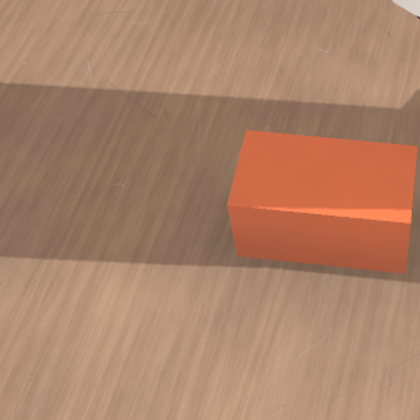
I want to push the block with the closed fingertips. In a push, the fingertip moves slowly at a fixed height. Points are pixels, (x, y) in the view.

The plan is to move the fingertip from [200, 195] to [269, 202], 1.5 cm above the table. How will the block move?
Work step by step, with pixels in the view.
In the view, it goes mostly right.
The center of mass is at [325, 202]. Projected to the push's height, it's at [325, 208].
The push's line passes through the center of mass.
Pushing right, through the center of mass, slides it with almost no turn.
Answer: It slides along with almost no turn.
